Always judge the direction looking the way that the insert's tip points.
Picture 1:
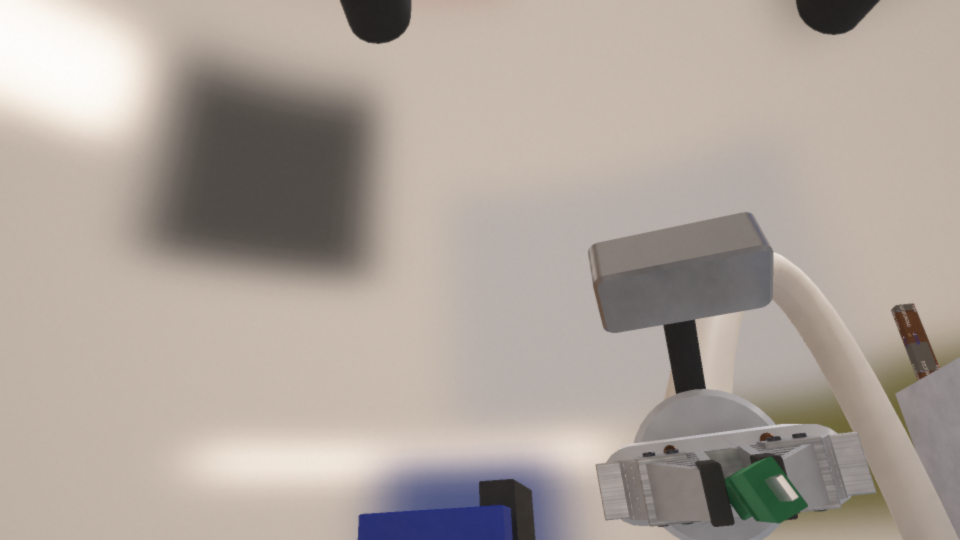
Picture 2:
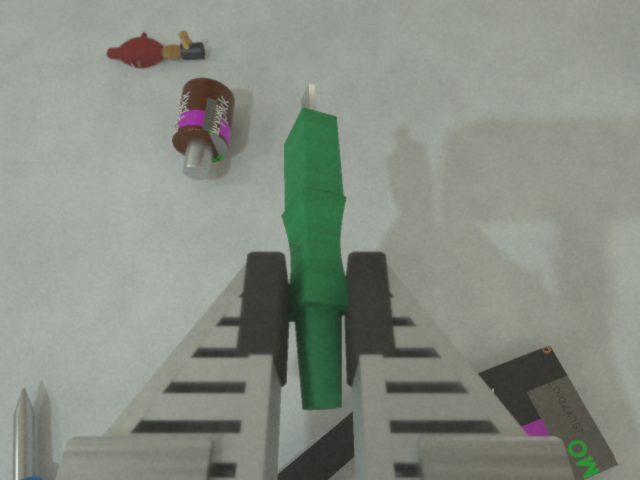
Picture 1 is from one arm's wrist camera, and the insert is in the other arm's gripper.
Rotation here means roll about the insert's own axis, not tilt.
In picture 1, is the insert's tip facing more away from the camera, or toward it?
toward
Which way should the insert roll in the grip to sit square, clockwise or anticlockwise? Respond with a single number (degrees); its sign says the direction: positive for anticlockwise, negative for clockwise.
23
